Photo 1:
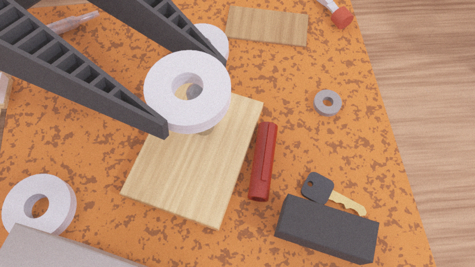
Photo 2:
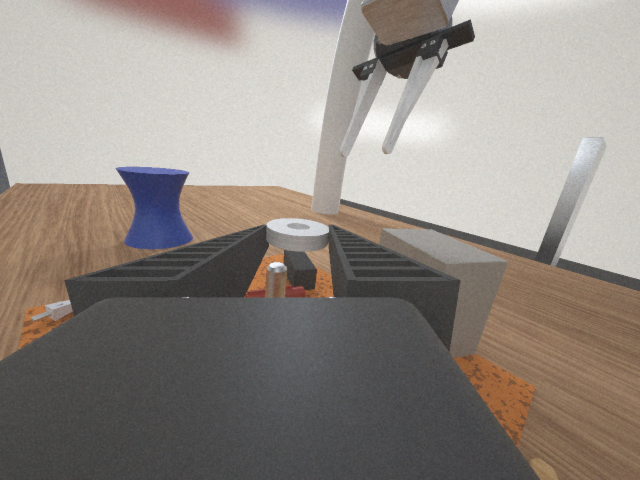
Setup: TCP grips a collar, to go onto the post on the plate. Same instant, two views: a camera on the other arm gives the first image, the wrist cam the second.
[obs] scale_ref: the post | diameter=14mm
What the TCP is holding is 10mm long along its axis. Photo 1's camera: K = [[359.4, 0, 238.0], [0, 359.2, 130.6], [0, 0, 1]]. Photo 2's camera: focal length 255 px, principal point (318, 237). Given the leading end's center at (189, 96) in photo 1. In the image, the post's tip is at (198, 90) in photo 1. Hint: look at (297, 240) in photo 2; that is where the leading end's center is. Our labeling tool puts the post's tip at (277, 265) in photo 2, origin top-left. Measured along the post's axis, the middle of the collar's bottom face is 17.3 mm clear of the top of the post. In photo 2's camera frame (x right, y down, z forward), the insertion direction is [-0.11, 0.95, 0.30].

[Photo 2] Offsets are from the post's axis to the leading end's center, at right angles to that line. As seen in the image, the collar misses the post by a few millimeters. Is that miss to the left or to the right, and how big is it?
To the right, 12.4 mm
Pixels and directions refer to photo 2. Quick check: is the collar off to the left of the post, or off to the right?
It's off to the right.
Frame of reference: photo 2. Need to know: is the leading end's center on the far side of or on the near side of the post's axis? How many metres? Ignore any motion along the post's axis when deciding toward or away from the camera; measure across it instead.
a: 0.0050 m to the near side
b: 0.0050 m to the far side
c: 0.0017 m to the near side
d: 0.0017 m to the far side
b
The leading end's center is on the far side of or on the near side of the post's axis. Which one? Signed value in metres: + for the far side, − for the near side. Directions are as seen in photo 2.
0.0050
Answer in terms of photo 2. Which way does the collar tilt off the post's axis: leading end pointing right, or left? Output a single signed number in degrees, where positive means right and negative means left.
0
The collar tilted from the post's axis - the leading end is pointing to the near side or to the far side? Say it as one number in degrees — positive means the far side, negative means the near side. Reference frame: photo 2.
0
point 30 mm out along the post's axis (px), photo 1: (192, 60)
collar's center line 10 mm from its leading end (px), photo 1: (187, 86)
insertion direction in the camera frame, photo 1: [-0.02, 0.40, 0.92]
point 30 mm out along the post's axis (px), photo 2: (279, 223)
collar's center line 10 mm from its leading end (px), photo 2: (298, 226)
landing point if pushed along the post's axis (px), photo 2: (295, 263)
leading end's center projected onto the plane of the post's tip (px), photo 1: (193, 111)
